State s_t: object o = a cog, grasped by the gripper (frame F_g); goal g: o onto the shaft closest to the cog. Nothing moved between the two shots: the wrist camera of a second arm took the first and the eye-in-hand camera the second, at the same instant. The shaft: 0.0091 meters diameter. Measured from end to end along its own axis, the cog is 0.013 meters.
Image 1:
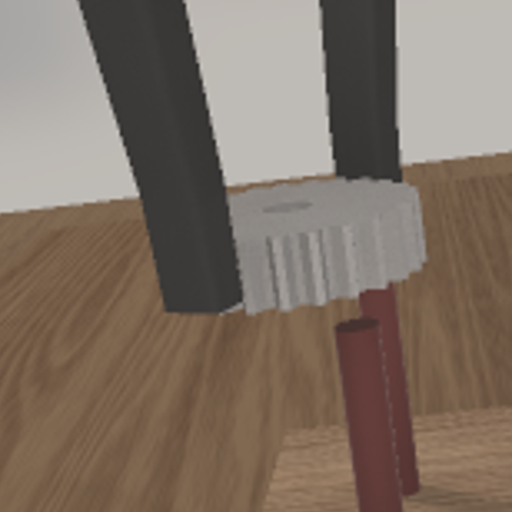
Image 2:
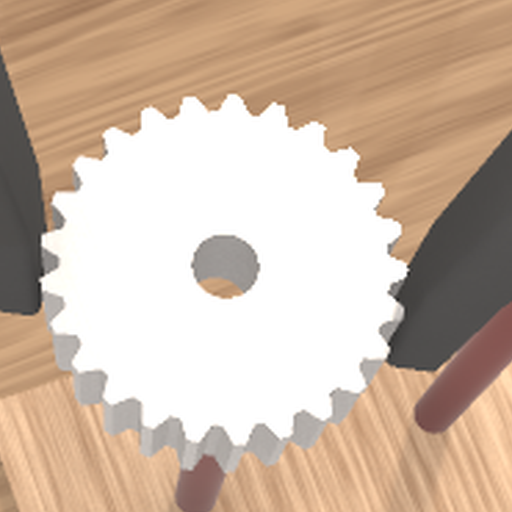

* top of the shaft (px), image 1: (356, 325)
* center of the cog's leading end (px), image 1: (296, 273)
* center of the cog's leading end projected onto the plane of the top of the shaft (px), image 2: (209, 338)
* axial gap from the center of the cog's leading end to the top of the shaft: 11 mm
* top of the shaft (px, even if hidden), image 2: (224, 399)
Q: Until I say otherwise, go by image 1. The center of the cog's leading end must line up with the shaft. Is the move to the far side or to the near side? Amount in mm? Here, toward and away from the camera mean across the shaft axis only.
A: 3 mm to the near side
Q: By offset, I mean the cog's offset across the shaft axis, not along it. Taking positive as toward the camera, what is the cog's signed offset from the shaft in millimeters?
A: -3 mm
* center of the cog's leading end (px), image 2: (216, 307)
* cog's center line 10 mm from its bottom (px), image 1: (290, 224)
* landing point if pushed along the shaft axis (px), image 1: (304, 329)
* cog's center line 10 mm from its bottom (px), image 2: (223, 277)
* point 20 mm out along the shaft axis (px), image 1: (343, 226)
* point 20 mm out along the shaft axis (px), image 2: (239, 350)
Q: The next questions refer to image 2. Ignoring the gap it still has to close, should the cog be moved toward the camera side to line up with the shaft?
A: Yes
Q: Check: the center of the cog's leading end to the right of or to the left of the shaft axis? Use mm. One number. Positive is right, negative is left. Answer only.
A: -5
